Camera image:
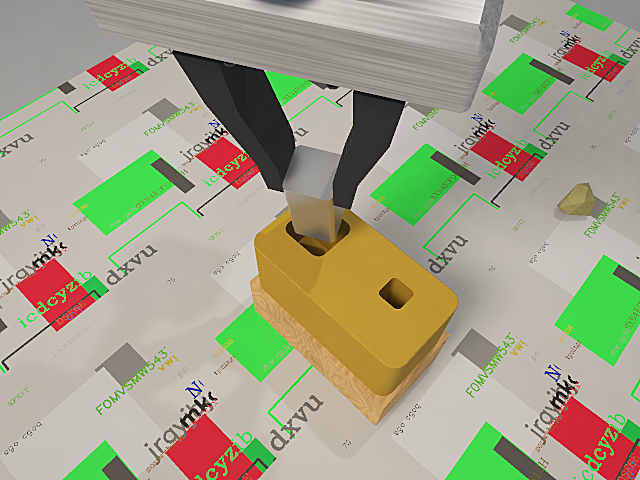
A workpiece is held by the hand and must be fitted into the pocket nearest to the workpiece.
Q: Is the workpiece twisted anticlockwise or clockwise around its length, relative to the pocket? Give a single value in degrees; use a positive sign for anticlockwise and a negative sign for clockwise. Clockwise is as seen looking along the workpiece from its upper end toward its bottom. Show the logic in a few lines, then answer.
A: Across its bottom, its midline runs from (299, 213) to (340, 223)
Matched to the pocket, that would run from (304, 205) to (335, 232)
So it's rolled about 28° anticlockwise
Answer: 28

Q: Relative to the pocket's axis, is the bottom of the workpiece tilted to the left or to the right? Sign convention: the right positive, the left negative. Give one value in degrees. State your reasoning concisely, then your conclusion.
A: Bottom at (319, 218)
50 mm back along its center line: (315, 181)
If it were straight, that would be at (321, 164)
The difference has a component of 6.2 px to the left
At about 1.92 px/mm, that's 6.2 / 1.92 = 3.2 mm
Its upper end leans asin(3.2 / 50) = 4° that way, so its bottom points to the right
Answer: 4

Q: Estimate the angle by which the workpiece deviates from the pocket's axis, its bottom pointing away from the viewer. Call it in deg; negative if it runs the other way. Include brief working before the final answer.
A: Bottom at (319, 218)
50 mm back along its center line: (315, 181)
If it were straight, that would be at (321, 164)
The difference has a component of 16.2 px toward the viewer
At about 1.49 px/mm, that's 16.2 / 1.49 = 10.9 mm
Its upper end leans asin(10.9 / 50) = 13° that way, so its bottom points away from the viewer
Answer: 13

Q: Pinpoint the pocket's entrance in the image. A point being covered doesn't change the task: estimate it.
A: (318, 228)

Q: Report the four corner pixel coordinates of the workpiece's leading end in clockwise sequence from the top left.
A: (305, 194), (346, 204), (334, 243), (292, 232)

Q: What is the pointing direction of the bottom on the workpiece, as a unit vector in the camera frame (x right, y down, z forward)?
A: [0.05, 0.34, 0.94]

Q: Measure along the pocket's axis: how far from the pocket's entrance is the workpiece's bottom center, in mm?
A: 9.3 mm

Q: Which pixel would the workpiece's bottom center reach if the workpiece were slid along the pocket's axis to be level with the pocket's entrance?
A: (319, 227)
